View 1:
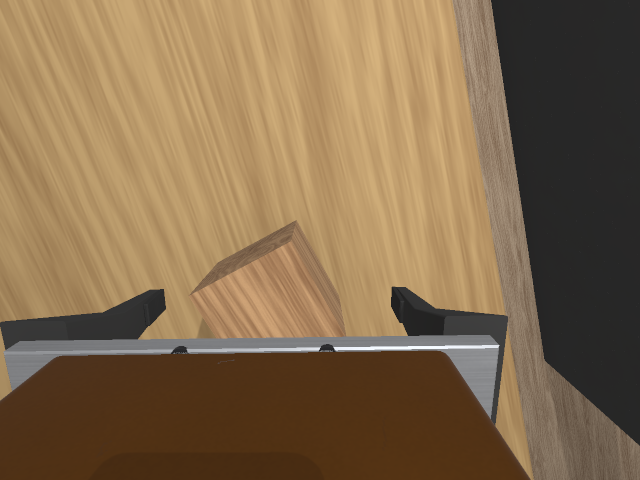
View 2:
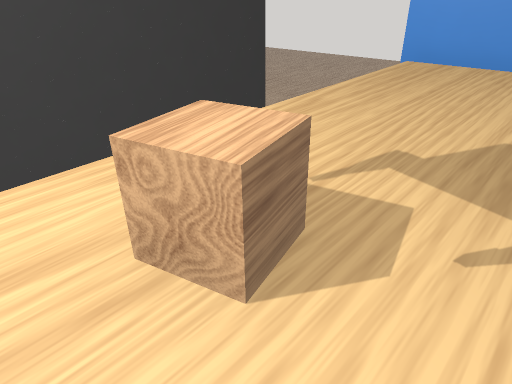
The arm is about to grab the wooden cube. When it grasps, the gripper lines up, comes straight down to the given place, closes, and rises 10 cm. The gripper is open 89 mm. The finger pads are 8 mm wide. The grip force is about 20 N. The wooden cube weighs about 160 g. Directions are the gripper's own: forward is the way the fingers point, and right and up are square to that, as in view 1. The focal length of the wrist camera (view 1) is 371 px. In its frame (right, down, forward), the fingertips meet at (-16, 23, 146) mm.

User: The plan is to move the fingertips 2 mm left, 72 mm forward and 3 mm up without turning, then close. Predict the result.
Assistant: It slips out as the fingers close.
